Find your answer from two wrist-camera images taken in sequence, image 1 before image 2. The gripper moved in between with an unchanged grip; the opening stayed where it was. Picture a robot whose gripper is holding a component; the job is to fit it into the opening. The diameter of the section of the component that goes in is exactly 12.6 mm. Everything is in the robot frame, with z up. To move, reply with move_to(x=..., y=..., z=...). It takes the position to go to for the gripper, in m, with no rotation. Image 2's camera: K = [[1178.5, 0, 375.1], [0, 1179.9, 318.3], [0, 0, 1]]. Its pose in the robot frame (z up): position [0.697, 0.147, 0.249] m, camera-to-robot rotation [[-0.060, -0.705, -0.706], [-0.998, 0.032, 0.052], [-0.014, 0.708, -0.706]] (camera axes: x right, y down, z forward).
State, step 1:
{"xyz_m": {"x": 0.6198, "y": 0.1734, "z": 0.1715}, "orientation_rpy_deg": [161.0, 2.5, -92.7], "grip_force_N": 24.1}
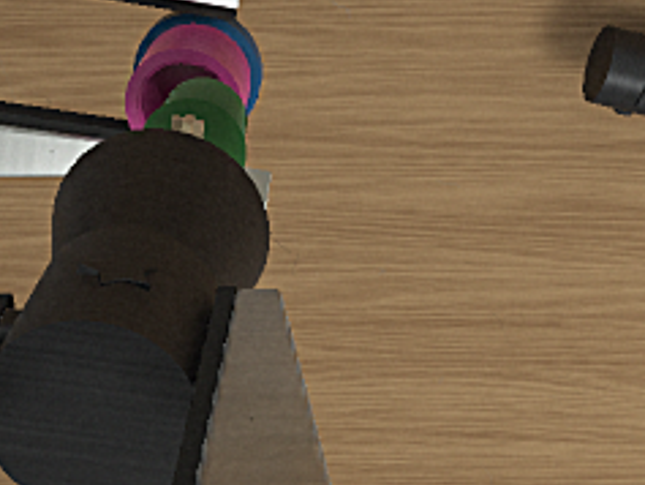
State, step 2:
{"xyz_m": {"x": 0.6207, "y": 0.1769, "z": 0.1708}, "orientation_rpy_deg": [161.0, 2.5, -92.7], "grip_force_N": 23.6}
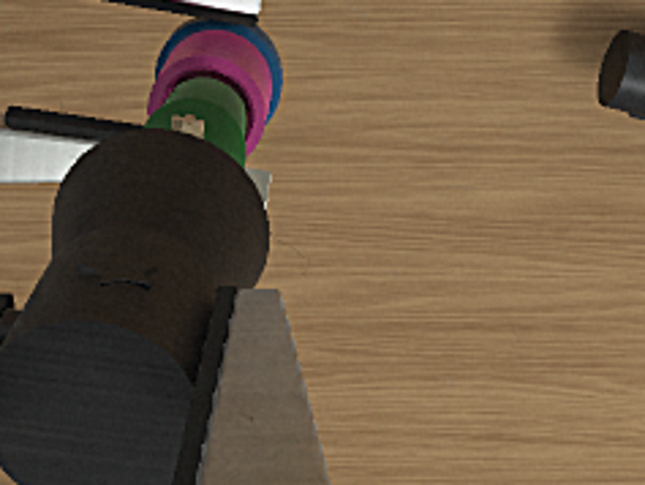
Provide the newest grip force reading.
23.6 N
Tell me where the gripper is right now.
{"x": 0.6207, "y": 0.1769, "z": 0.1708}
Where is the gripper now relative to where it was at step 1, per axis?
{"x": 0.0009, "y": 0.0035, "z": -0.0007}
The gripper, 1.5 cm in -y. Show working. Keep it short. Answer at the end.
Now at {"x": 0.6207, "y": 0.1769, "z": 0.1708}
Move by {"x": 0.0000, "y": -0.0150, "z": 0.0000}
x: 0.6207 + 0.0000 = 0.6207
y: 0.1769 - 0.0150 = 0.1619
z: 0.1708 + 0.0000 = 0.1708
Answer: move_to(x=0.6207, y=0.1619, z=0.1708)
